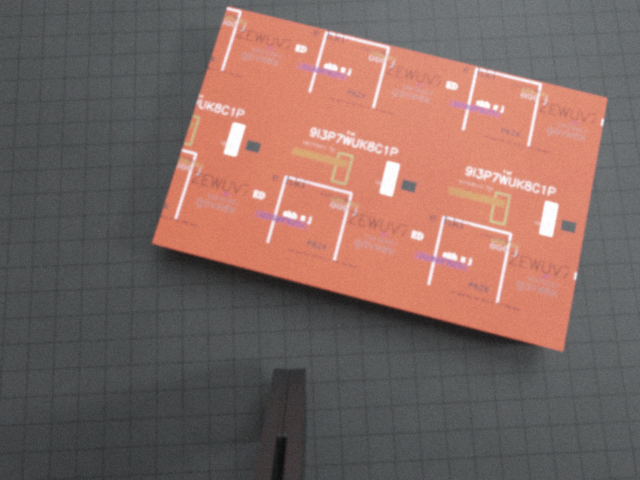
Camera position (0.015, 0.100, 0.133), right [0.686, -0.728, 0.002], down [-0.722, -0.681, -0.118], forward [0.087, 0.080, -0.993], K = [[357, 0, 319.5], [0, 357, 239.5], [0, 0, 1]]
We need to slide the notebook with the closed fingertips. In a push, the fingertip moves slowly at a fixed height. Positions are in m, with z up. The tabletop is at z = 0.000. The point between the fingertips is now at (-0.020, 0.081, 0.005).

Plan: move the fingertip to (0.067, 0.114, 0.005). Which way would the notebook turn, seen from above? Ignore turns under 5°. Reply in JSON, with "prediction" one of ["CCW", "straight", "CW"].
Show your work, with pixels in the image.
The push goes from (290, 397) to (389, 151).
In the image, it goes mostly up.
The center of mass is at (382, 174).
The push's line passes through the center of mass.
Pushing up, through the center of mass, slides it with almost no turn.
Answer: {"prediction": "straight"}

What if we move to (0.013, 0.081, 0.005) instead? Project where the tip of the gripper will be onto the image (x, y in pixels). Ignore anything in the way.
(356, 325)
